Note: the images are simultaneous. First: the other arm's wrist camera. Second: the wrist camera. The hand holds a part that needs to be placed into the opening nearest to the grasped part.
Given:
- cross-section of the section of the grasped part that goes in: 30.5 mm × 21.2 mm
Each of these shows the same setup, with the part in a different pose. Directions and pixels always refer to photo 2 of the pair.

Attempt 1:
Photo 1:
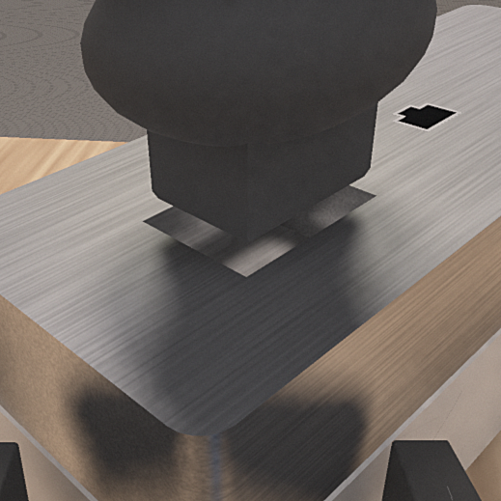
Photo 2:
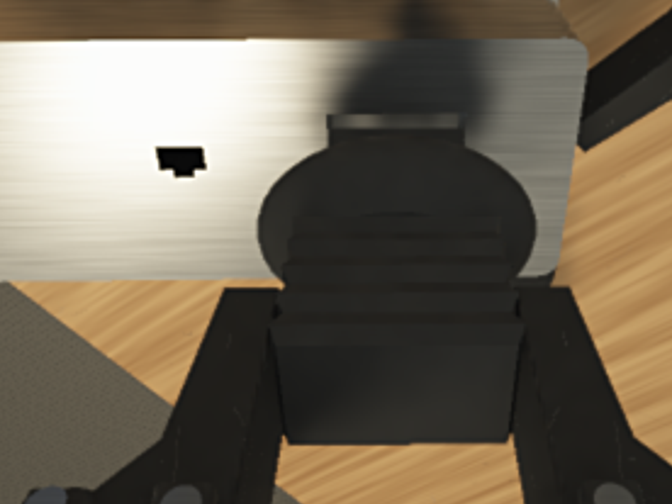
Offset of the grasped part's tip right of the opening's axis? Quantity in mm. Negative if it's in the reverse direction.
0

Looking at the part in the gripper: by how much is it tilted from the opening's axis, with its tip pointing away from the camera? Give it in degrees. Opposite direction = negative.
0

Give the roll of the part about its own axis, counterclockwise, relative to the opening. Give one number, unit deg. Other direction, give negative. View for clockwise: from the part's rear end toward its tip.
0

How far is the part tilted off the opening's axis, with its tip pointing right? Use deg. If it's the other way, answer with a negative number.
1

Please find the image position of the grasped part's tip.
x=396, y=164

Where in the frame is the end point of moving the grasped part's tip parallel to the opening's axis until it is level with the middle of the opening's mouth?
x=396, y=155

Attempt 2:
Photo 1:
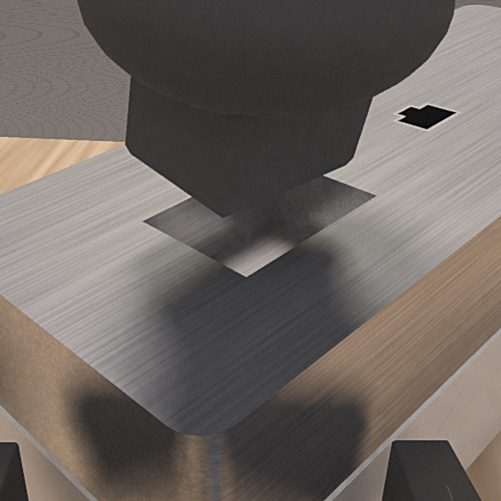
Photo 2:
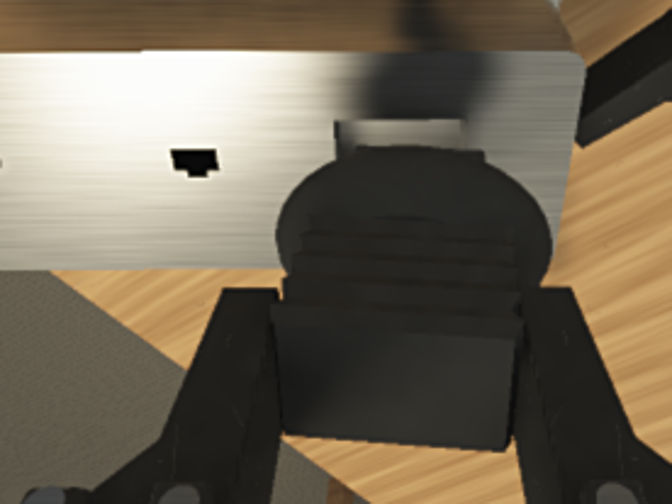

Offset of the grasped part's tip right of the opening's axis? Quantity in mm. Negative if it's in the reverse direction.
5

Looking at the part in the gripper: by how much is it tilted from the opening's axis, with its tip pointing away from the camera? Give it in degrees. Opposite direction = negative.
10

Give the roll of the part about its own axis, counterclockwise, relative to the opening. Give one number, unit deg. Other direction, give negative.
0

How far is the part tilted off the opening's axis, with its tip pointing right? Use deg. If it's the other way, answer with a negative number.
5

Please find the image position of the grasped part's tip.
x=419, y=185

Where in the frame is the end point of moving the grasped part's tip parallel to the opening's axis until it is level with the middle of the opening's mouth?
x=418, y=159

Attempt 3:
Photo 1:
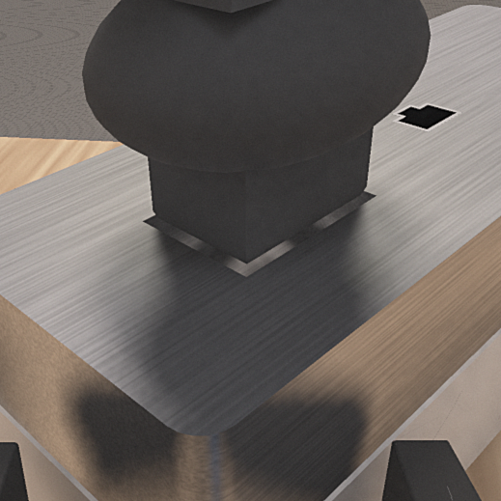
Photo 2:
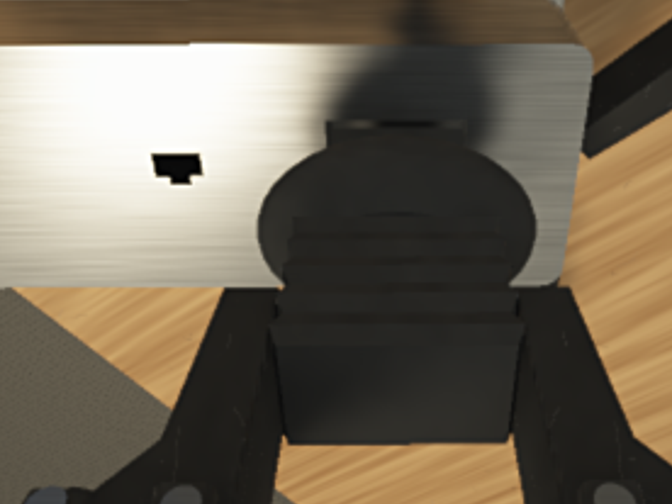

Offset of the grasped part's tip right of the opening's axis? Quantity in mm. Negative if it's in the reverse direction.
0

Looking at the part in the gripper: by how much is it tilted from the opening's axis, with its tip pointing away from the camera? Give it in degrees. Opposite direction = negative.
0

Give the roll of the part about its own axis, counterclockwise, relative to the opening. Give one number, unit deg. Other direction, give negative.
0

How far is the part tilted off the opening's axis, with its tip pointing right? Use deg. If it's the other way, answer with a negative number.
0

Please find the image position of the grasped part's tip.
x=396, y=164

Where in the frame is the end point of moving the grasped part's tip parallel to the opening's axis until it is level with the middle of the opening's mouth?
x=396, y=163
